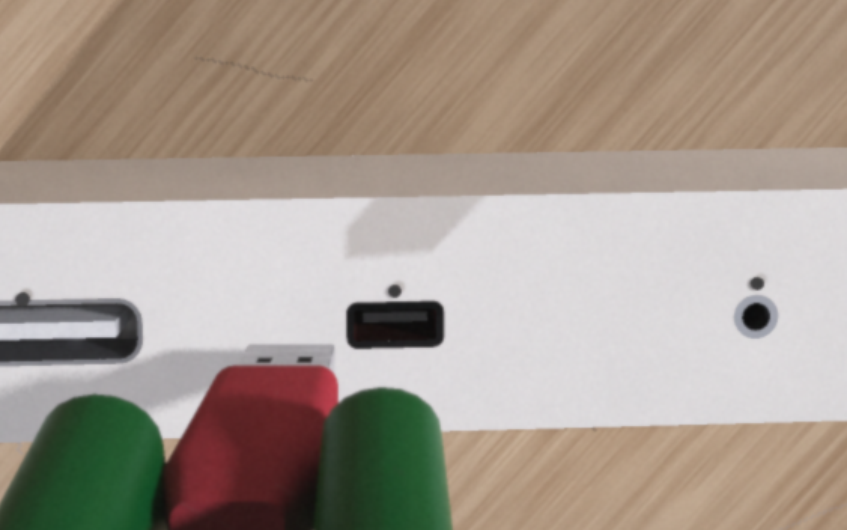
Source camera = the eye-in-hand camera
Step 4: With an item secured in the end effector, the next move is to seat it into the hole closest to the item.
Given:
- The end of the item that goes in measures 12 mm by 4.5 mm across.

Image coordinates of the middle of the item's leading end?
(291, 359)

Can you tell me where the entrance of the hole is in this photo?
(395, 324)

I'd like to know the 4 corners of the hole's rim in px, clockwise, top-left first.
(353, 309), (436, 308), (436, 339), (354, 341)

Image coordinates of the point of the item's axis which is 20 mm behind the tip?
(265, 430)

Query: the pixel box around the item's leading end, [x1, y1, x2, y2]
[247, 343, 335, 375]

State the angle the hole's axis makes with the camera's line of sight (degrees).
20

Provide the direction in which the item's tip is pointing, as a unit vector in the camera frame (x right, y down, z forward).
[0.02, -0.08, 1.00]

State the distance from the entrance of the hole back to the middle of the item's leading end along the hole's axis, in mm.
9

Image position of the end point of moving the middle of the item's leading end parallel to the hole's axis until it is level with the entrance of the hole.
(297, 334)

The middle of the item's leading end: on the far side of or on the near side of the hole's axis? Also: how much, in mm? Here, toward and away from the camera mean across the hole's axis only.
3 mm to the far side

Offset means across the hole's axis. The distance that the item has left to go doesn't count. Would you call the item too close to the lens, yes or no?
No

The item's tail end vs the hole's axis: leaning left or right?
Left

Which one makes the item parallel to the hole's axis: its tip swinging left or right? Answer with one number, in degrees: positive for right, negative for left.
-3

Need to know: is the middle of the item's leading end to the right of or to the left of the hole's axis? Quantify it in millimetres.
14 mm left

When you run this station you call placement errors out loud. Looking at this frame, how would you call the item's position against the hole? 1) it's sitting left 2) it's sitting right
1
